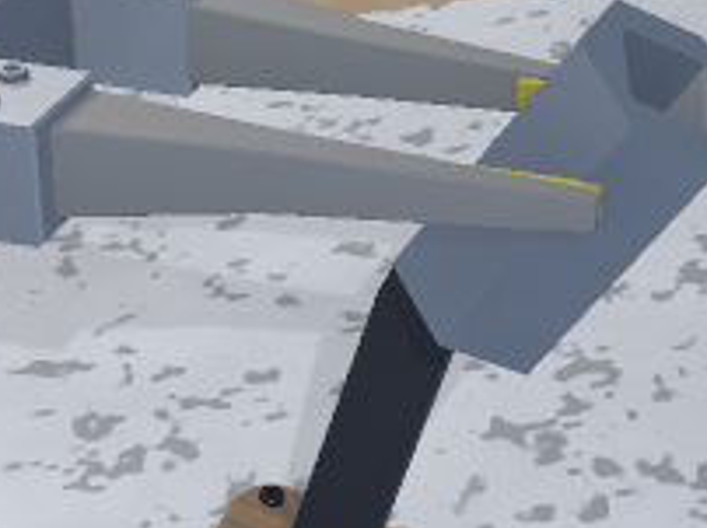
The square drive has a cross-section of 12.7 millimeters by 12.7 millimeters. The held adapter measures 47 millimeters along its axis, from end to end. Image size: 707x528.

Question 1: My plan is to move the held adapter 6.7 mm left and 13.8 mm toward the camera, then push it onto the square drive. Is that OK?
Not yet. That move goes the wrong way. Swing the held adapter's rear end 15.2° left and 6.0° away from the camera, pivoting on its leading end. Turn it 22.9° clockwise, as seen from its rear end. Shift the held adapter 6.7 mm left and 13.8 mm away from the camera. Then push it straight on.
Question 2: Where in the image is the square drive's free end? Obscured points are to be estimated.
[429, 289]
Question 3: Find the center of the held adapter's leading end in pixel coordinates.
[478, 295]
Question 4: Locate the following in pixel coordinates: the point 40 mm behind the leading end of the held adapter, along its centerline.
[640, 113]
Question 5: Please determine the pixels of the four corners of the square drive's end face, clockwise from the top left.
[401, 250], [481, 284], [457, 330], [375, 295]
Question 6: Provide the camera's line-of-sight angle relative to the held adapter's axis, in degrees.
50.7°
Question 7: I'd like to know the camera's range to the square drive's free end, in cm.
32.4 cm
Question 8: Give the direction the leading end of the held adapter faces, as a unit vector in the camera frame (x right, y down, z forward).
[-0.59, 0.59, 0.55]
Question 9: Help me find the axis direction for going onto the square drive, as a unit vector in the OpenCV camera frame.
[-0.37, 0.77, 0.52]
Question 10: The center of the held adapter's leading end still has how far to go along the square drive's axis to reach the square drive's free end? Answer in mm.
11.8 mm
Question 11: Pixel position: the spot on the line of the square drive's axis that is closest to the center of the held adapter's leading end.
[453, 226]
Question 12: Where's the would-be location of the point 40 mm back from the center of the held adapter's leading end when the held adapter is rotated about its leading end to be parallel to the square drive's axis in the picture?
[572, 58]
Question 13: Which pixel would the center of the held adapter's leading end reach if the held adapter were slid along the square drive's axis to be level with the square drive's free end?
[453, 359]
